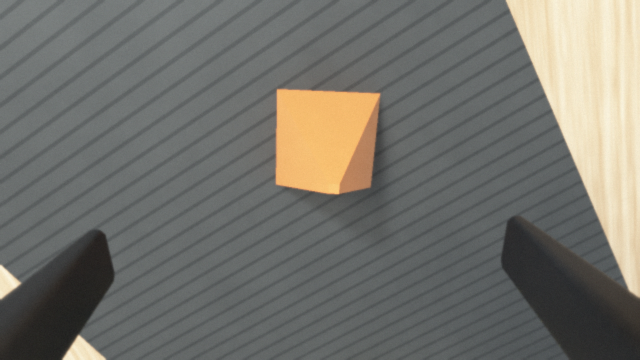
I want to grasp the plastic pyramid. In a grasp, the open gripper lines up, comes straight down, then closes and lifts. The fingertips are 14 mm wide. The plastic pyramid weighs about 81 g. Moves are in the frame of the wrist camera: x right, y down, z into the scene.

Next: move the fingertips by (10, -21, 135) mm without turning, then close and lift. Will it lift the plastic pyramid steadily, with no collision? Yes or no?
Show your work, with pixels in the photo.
Open fingertips: (247, 172) and (418, 167)
Their height above the table: 34 mm
Way in: clear.
The fingers overlap it by 36 mm from their tips.
Width at the pads: 33 mm
Once gripped, the pads press on it about 20° from head-on.
Weight: about 81 g
Center of mass: (327, 151), 6 mm horizontally from the middle of where it's gripped
The pads can hold that.
Answer: Yes

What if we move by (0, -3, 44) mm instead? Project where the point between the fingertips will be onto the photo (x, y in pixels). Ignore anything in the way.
(312, 219)

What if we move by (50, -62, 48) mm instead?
(459, 44)
